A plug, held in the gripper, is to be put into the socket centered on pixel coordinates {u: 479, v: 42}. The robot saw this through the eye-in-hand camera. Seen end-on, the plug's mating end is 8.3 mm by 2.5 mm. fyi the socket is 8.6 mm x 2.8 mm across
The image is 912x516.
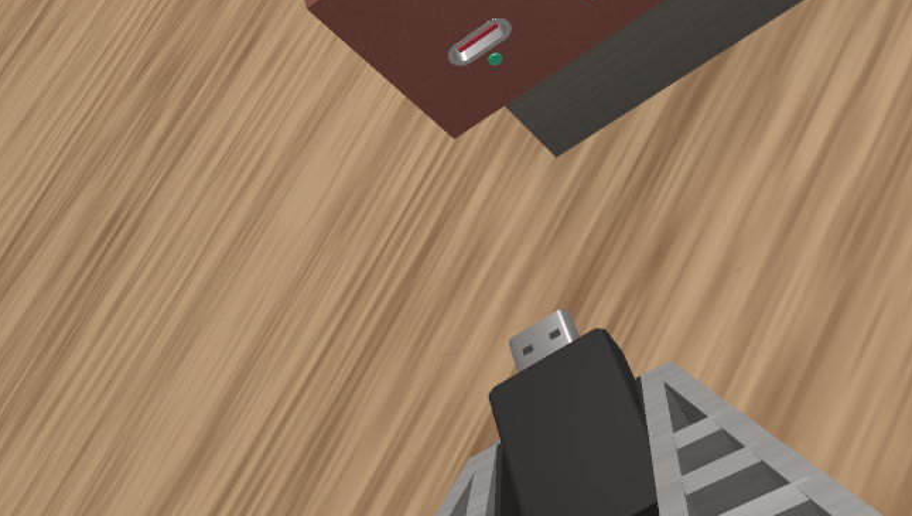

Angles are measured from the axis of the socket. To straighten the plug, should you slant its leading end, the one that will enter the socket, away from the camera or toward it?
toward

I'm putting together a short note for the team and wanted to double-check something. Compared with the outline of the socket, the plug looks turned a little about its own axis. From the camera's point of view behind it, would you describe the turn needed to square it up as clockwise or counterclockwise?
Counterclockwise

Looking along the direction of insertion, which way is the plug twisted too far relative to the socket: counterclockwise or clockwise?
clockwise

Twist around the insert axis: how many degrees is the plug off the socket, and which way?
5°, clockwise

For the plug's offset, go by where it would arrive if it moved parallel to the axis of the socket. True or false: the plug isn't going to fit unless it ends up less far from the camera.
True

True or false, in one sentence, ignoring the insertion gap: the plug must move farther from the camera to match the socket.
False, it must not move farther from the camera.

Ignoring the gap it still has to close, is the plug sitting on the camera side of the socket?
No

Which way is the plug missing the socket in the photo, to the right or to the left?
It's missing it to the left.
